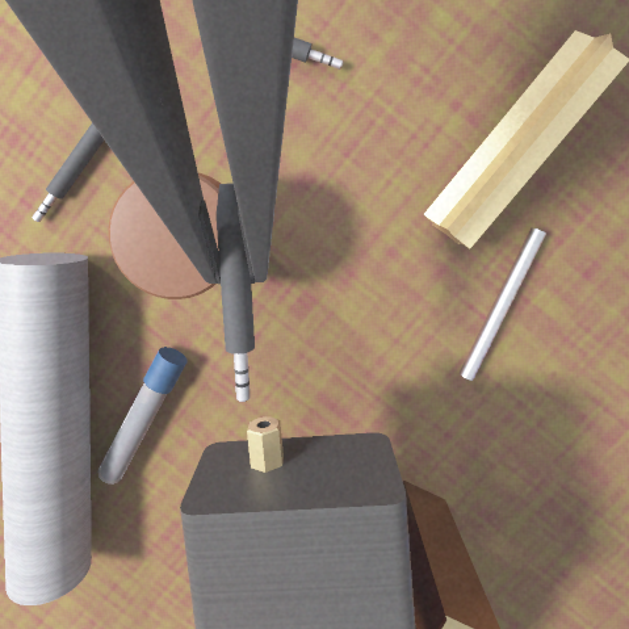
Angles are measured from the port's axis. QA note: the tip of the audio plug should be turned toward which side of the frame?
Right

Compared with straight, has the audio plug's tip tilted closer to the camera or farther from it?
Farther from the camera.

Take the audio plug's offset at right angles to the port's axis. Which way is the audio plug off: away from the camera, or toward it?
toward

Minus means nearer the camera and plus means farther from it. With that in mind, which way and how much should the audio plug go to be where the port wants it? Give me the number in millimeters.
+4.0 mm

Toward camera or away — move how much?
4.0 mm away from the camera.

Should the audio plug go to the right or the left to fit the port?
It should go to the right.

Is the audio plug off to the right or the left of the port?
It's off to the left.

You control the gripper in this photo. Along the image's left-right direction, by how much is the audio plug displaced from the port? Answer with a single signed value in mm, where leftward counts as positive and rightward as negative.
+4.5 mm
